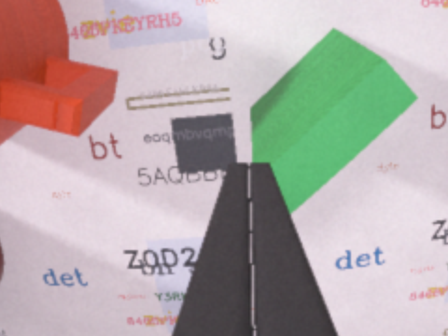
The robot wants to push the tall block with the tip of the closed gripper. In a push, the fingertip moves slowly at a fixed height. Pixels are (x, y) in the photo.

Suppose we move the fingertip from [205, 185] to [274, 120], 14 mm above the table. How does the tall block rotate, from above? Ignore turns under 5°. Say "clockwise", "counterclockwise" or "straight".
straight
